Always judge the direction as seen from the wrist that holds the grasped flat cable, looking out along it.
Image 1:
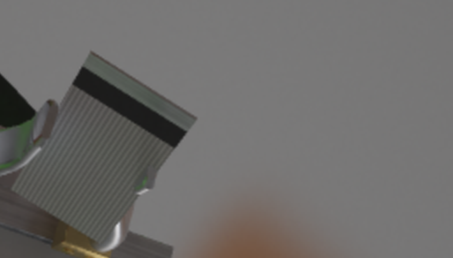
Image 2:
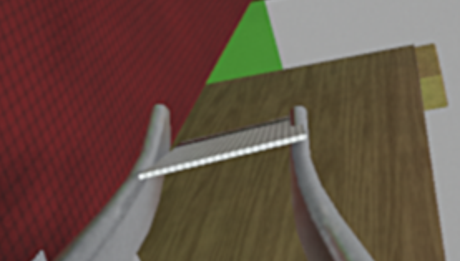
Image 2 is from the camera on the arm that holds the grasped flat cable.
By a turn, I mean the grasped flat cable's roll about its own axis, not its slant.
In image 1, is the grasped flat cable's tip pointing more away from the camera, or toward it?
Toward

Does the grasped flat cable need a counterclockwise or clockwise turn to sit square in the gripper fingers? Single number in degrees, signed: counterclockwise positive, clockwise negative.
-14
